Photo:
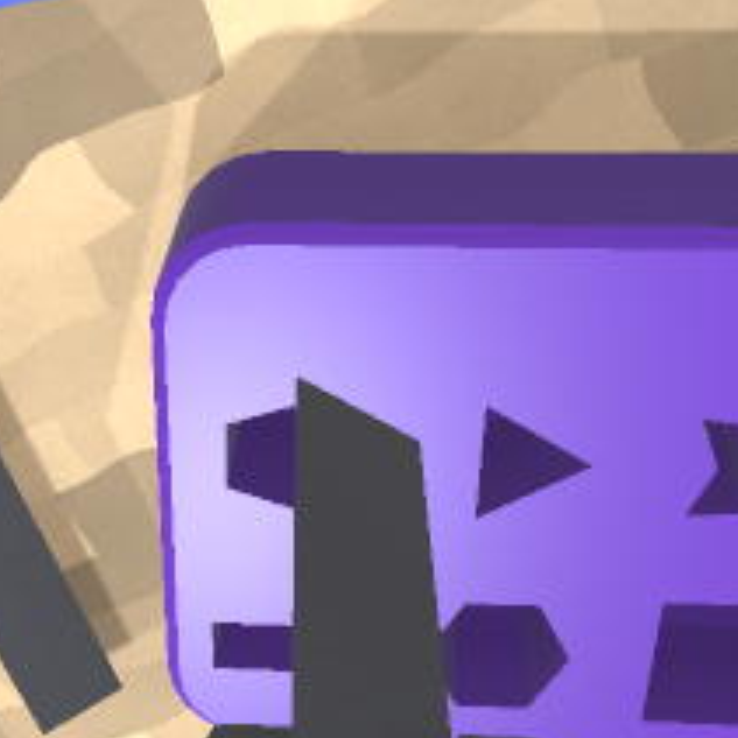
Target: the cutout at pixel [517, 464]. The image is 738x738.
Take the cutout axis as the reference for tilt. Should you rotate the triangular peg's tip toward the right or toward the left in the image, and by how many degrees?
Toward the right, 4°

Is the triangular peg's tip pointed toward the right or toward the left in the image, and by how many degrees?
Toward the left, 4°

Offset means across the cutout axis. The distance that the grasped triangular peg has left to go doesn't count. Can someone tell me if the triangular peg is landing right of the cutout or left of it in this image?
It's landing left of it.

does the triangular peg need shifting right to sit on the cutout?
yes

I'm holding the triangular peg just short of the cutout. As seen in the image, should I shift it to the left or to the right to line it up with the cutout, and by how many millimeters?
To the right, 20 mm

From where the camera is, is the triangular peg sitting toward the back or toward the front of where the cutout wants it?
front

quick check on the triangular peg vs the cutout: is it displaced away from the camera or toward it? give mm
toward the camera, 21 mm
